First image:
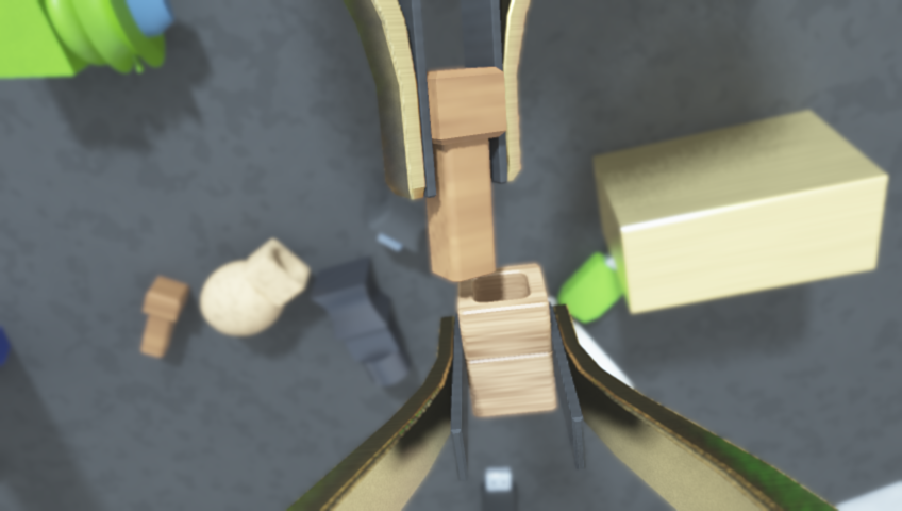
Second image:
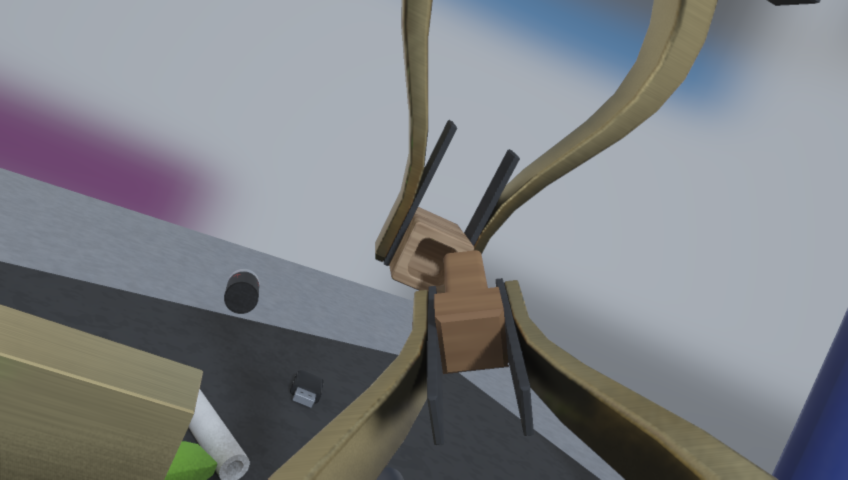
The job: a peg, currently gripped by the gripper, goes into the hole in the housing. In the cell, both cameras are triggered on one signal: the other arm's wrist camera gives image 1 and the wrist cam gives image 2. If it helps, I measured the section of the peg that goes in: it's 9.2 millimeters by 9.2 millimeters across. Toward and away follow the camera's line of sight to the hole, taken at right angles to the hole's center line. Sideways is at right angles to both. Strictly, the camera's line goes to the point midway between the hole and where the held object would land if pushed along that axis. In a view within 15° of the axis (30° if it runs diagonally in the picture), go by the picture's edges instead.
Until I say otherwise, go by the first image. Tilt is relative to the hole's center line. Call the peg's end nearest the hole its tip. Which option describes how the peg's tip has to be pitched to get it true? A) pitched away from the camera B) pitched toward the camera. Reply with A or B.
A

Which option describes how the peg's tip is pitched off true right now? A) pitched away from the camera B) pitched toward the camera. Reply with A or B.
B

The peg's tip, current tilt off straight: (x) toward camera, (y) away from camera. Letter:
x

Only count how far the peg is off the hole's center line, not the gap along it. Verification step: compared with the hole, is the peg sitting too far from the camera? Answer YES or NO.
NO

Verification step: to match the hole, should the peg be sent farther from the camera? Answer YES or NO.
YES

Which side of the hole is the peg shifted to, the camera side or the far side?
The camera side, 3 mm.

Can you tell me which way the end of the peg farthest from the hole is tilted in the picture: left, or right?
Right

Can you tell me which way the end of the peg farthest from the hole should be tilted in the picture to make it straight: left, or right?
Left

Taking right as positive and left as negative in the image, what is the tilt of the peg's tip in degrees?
-3°

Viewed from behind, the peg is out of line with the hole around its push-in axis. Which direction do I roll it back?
Clockwise

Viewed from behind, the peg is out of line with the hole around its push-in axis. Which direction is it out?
Counterclockwise

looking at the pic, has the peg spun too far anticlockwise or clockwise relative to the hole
anticlockwise

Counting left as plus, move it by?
-6 mm

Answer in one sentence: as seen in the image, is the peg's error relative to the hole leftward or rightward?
Its error is leftward.
